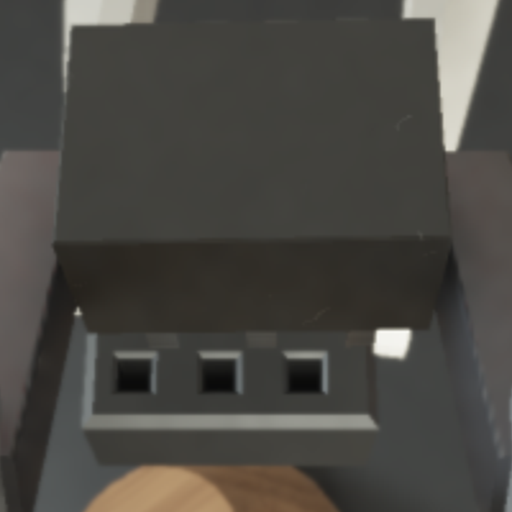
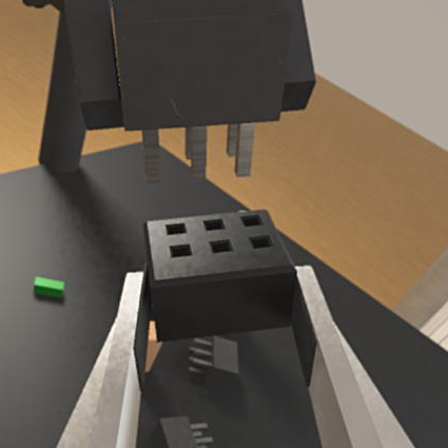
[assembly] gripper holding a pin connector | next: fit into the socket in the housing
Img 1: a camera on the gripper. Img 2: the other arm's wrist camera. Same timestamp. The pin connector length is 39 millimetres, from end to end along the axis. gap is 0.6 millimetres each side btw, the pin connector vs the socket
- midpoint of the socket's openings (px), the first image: [220, 332]
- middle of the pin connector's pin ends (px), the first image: [261, 288]
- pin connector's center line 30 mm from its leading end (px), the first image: [254, 170]
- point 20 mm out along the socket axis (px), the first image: [216, 278]
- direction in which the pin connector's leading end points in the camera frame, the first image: [0.03, 0.45, 0.89]
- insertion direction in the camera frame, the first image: [0.00, 0.42, 0.91]
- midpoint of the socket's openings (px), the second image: [217, 235]
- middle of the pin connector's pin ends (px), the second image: [195, 166]
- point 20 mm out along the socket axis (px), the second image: [217, 173]
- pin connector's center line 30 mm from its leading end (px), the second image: [195, 47]
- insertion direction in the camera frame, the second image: [0.05, 0.74, 0.67]
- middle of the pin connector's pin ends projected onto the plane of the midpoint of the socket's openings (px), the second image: [197, 233]
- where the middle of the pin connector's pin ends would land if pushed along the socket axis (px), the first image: [261, 347]
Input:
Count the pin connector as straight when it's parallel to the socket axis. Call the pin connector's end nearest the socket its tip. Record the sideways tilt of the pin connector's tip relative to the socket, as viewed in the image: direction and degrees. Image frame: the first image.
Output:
Right, 2°
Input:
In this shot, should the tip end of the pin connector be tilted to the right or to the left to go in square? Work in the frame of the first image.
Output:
It should be tilted to the left.
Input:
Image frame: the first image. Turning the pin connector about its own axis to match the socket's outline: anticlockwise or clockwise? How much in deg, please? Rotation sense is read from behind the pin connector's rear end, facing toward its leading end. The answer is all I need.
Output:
0°
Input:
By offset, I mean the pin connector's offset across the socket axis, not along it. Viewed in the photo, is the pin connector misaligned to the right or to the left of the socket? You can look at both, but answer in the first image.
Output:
Right
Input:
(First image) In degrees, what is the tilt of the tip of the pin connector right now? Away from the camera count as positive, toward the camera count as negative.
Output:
-2°
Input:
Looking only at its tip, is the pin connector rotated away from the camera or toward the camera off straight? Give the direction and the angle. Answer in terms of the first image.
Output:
Toward the camera, 2°
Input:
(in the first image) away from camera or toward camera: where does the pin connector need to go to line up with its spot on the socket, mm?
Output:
away from camera, 2.4 mm
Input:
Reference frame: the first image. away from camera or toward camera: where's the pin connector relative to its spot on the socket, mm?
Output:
toward camera, 2.4 mm
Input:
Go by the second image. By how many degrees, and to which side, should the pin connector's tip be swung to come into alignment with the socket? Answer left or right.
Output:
2 degrees, right
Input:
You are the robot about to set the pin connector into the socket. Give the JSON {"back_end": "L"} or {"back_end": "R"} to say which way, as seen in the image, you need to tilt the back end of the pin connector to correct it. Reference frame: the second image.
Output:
{"back_end": "L"}
